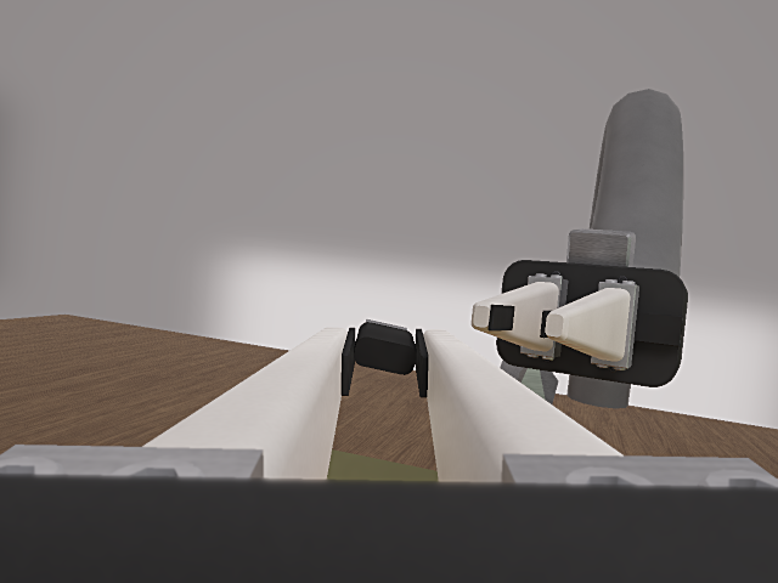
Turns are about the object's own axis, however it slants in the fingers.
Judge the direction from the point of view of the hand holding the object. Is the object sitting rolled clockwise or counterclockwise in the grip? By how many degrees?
11 deg clockwise
